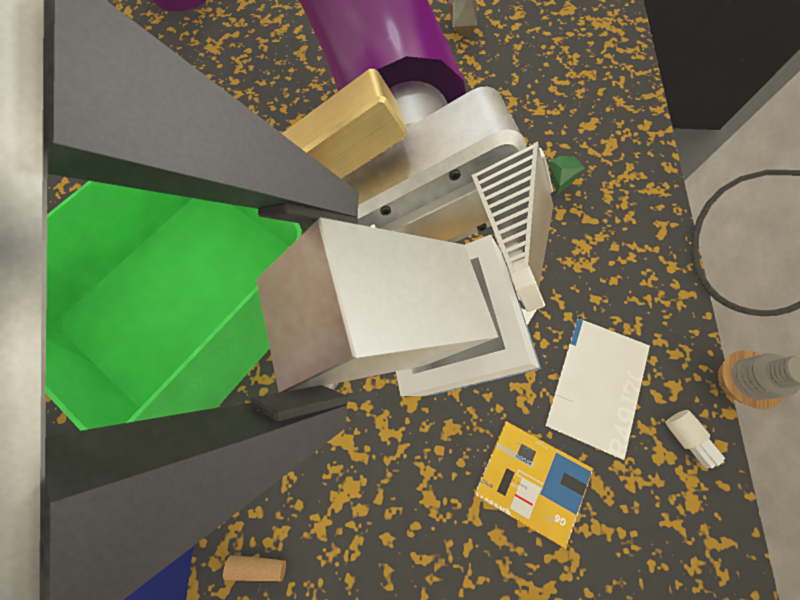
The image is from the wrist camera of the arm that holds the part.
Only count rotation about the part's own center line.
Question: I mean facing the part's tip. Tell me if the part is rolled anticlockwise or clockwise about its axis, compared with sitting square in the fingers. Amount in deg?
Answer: Clockwise, 27.6°

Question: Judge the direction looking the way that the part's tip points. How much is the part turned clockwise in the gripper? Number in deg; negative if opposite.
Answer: -27.6

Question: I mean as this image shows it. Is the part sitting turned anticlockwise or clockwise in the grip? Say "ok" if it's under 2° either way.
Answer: Anticlockwise

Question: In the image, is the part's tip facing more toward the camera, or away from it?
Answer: Away

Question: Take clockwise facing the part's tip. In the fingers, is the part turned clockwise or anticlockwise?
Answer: Clockwise
